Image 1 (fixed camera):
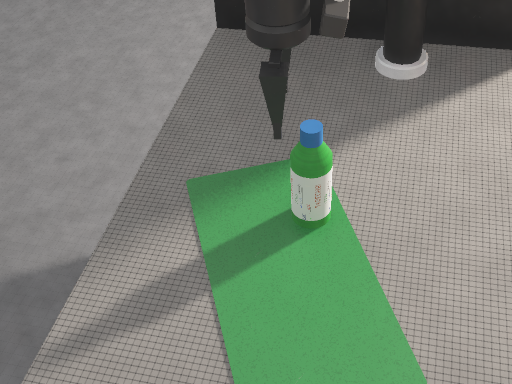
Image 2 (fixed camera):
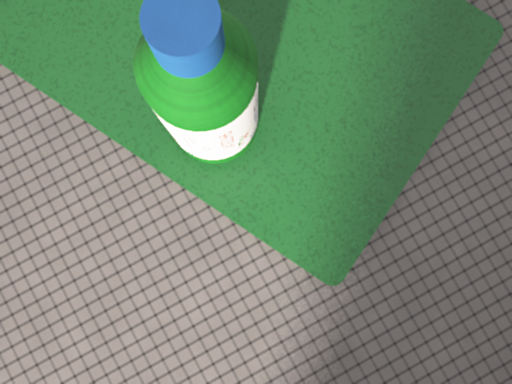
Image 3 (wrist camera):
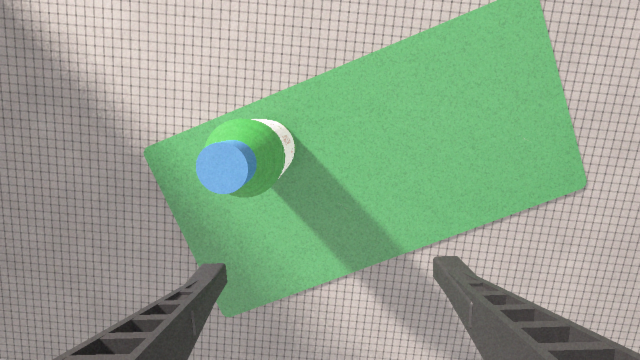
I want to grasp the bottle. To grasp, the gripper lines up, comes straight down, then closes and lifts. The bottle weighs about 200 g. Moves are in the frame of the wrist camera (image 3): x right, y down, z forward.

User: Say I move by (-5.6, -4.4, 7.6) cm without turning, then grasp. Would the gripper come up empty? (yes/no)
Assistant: no

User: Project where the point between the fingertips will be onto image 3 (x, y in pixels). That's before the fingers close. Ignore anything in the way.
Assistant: (231, 161)
